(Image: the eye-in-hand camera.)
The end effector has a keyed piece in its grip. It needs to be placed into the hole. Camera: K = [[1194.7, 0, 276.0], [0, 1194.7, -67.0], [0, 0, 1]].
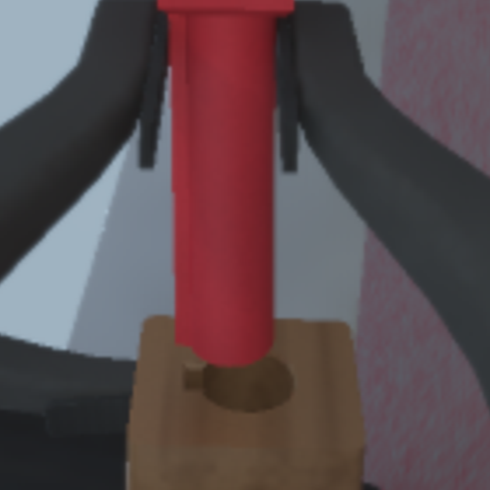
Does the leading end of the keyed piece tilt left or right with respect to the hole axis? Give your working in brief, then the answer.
Leading end at (231, 339)
30 mm back along its center line: (230, 81)
If it were straight, that would be at (243, 82)
The difference has a component of 12.5 px left
At about 10.08 px/mm, that's 12.5 / 10.08 = 1.2 mm
Its rear end leans asin(1.2 / 30) = 2° that way, so its leading end points right
So: right
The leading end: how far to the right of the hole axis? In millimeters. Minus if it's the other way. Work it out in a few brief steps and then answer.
Leading end at (231, 339), hole at (247, 377)
Gap along the axis ≈ 4.8 mm
Pushed straight in, it lands at (230, 377)
Its miss has a component of 16.8 px left
Scale that way ≈ 9.27 px/mm
Offset = 16.8 / 9.27 = 1.8 mm
So: -1.8
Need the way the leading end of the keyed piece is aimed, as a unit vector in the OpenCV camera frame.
[-0.01, 0.95, 0.30]
